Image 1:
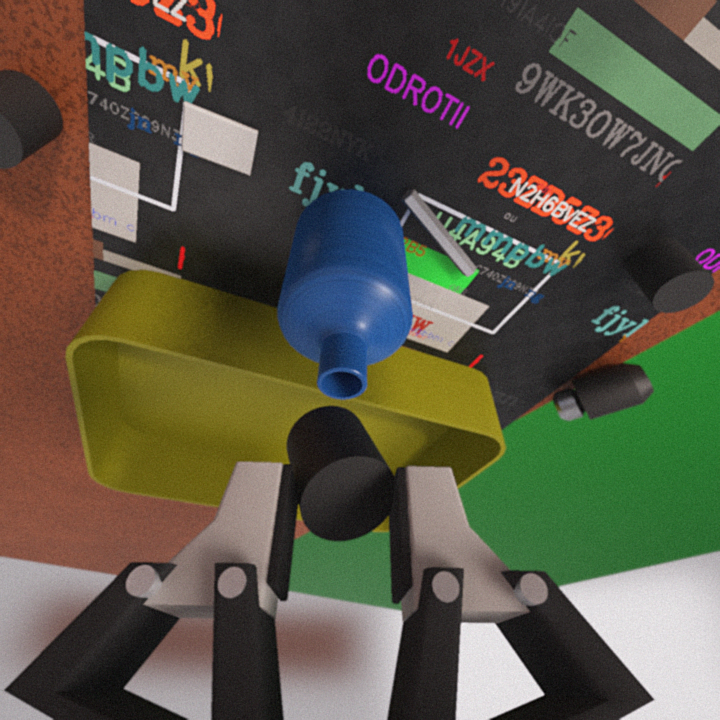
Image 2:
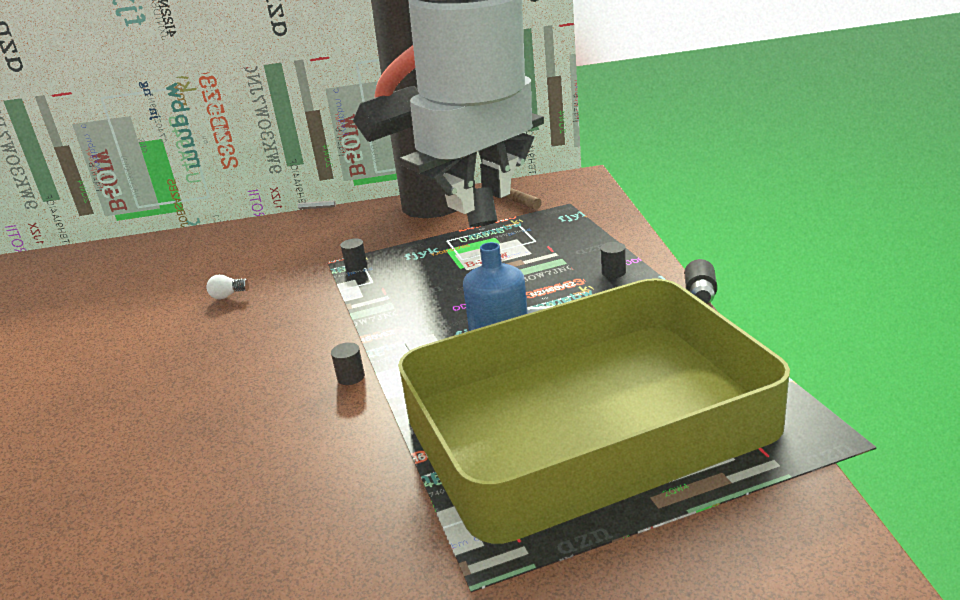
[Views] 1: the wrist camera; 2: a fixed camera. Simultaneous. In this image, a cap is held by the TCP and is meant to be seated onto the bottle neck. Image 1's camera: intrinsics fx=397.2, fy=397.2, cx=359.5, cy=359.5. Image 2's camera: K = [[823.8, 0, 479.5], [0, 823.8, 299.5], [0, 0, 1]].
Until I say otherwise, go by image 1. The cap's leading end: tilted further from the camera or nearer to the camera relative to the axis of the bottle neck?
Further

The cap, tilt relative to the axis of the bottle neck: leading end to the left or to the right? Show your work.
Leading end at (326, 441)
20 mm back along its center line: (344, 486)
If it were straight, that would be at (320, 515)
The difference has a component of 22.0 px to the right
At about 4.35 px/mm, that's 22.0 / 4.35 = 5.1 mm
Its tail end leans asin(5.1 / 20) = 15° that way, so its leading end points to the left
Final answer: Left

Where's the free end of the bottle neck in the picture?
(342, 384)

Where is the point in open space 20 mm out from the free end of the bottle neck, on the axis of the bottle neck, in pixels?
(339, 442)

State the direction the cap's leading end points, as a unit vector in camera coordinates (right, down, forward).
[-0.28, -0.32, 0.90]

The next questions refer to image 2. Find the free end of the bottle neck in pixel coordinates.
(489, 246)

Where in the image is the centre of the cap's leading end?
(483, 224)

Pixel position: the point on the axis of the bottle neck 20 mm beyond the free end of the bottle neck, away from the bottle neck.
(487, 222)

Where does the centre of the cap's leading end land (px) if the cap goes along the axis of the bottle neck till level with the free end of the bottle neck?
(486, 248)

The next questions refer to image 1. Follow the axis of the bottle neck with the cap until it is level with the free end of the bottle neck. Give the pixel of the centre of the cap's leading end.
(330, 384)

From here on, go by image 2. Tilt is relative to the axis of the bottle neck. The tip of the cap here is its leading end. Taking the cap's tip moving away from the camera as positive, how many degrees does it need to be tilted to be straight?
32°
